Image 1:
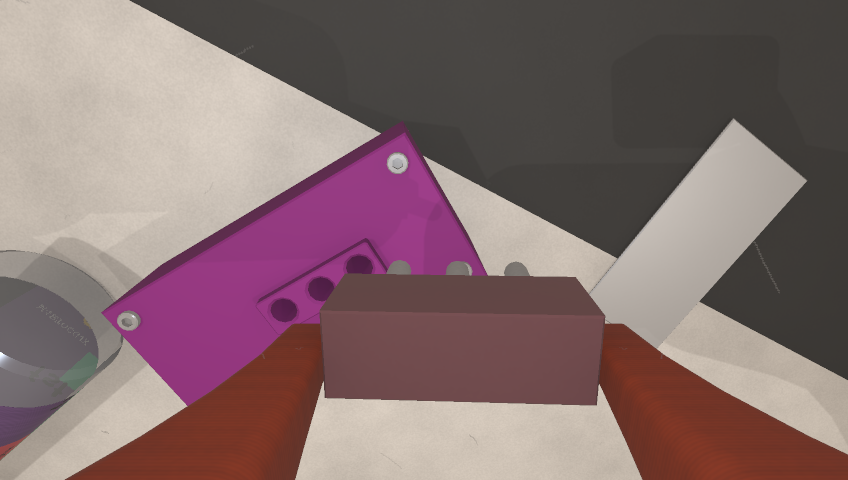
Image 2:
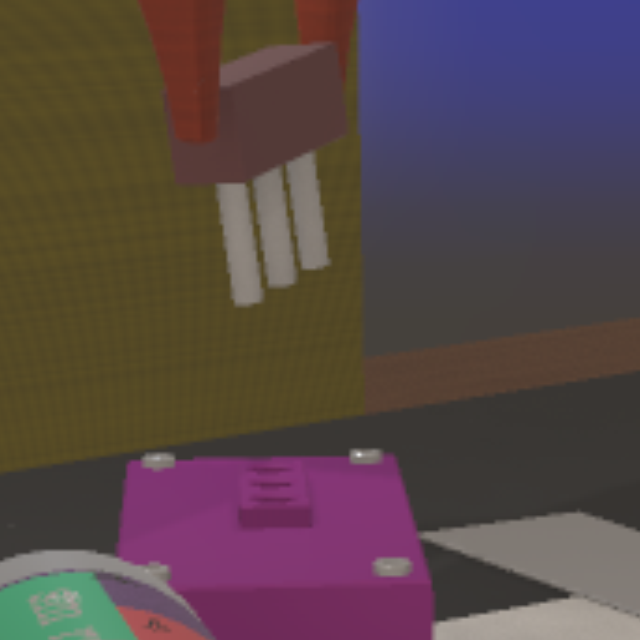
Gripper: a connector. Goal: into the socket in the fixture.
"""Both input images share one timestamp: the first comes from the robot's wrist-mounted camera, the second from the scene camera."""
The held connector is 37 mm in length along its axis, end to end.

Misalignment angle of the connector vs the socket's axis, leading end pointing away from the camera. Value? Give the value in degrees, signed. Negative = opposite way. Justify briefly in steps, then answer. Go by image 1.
Leading end at [457, 271]
30 mm back along its center line: [458, 336]
If it were straight, that would be at [482, 349]
The difference has a component of 11.4 px nearer to the camera
At about 6.02 px/mm, that's 11.4 / 6.02 = 1.9 mm
Its rear end leans asin(1.9 / 30) = 4° that way, so its leading end points further from the camera
So: 4
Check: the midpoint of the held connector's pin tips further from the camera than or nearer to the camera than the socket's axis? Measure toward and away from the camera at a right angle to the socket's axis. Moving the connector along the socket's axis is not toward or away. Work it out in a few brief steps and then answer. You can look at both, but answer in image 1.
Image 1: leading end at [457, 271], socket at [320, 290]
Image 2: leading end at [282, 283], socket at [273, 482]
Let g be the gap along the axis, d the offset away from image 1's camera, and s the offset to the right in image 1
s ≈ 31.4 mm
In image 1 it looks -12.0 mm out along the axis: 0.44 g + 0.86 d - 0.25 s = -12.0
In image 2 it looks 33.2 mm out along the axis: 0.98 g - 0.11 d + 0.16 s = 33.2
Solving: g = 26.7 mm, d = -18.5 mm
So: Nearer
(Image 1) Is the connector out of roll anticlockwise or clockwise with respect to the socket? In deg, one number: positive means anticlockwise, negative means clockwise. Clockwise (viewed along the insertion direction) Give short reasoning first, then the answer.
Across its leading end, its midline runs from [389, 270] to [526, 272]
Matched to the socket, that would run from [399, 302] to [518, 239]
So it's rolled about 30° clockwise
So: -30
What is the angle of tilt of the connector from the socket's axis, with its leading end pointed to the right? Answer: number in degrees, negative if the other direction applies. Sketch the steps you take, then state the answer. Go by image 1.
Leading end at [457, 271]
30 mm back along its center line: [458, 336]
If it were straight, that would be at [482, 349]
The difference has a component of 25.2 px to the left
At about 6.7 px/mm, that's 25.2 / 6.7 = 3.8 mm
Its rear end leans asin(3.8 / 30) = 7° that way, so its leading end points to the right
So: 7
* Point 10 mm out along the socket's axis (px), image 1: [315, 307]
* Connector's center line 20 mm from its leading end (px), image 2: [265, 166]
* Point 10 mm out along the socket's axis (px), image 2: [271, 420]
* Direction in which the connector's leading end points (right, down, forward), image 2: [0.12, 0.96, 0.26]
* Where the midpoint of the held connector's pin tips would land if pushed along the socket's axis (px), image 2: [285, 439]
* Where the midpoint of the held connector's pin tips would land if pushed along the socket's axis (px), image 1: [444, 232]
